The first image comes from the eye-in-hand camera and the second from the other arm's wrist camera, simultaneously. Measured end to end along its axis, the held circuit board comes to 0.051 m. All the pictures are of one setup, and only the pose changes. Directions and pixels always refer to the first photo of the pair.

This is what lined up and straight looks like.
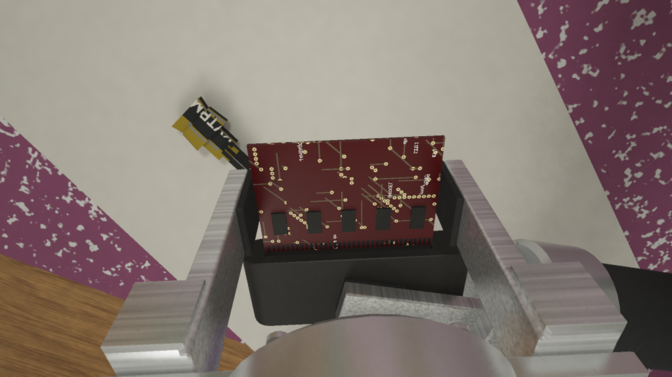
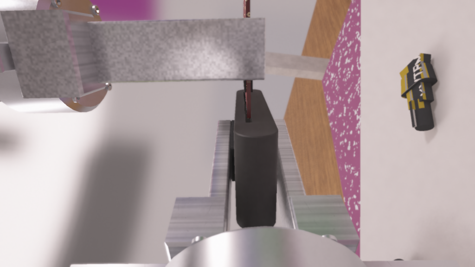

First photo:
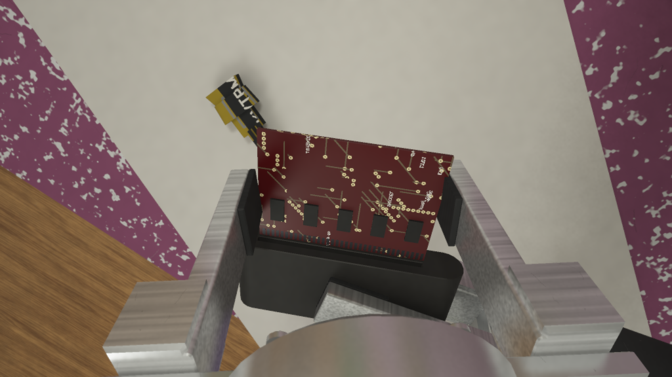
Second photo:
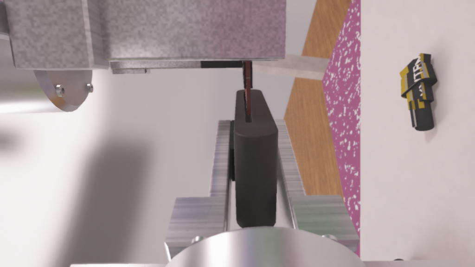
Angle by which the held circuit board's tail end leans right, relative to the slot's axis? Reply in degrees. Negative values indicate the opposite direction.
0
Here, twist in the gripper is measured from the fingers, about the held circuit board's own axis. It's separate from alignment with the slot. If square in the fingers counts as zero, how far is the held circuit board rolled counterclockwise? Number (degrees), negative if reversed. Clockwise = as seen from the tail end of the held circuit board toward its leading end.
-10
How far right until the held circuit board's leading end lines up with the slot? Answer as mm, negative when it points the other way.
0
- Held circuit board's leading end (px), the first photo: (340, 246)

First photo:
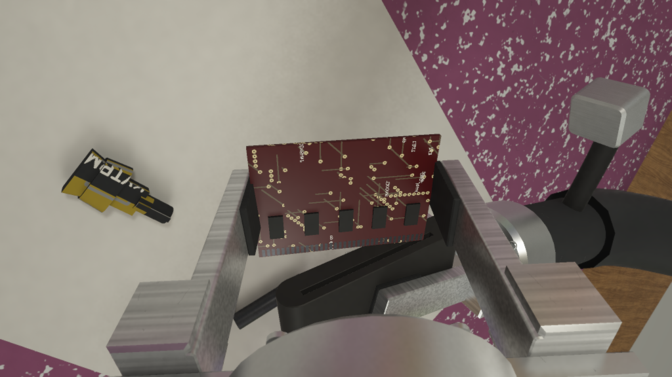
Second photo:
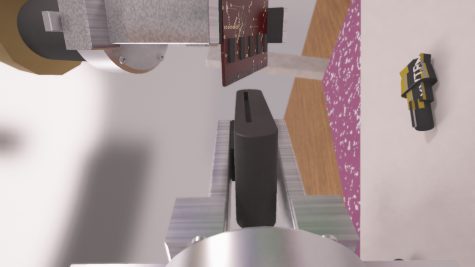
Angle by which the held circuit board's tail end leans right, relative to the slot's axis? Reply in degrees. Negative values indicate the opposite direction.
2
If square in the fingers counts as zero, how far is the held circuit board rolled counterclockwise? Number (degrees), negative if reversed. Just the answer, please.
8
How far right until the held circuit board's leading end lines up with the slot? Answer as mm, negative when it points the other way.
13
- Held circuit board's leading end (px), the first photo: (343, 247)

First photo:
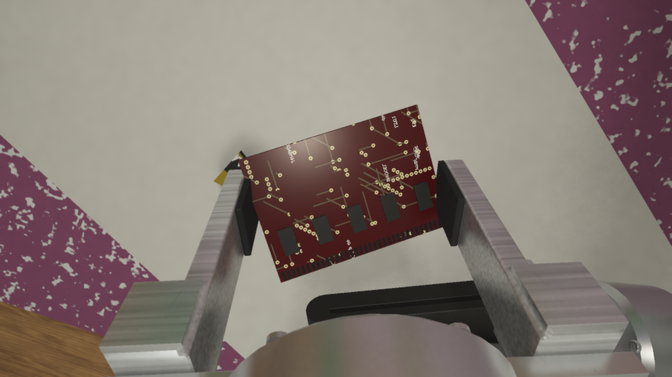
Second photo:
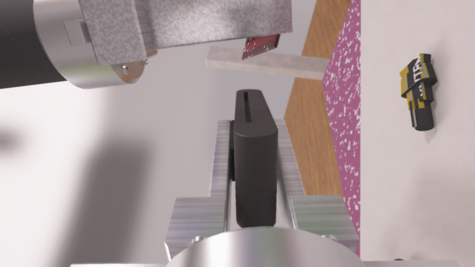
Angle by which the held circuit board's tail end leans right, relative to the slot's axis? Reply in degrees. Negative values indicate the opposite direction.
-12
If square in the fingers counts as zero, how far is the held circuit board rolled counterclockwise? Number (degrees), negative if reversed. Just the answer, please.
8
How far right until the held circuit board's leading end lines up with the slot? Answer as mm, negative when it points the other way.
19
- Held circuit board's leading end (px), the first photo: (366, 253)
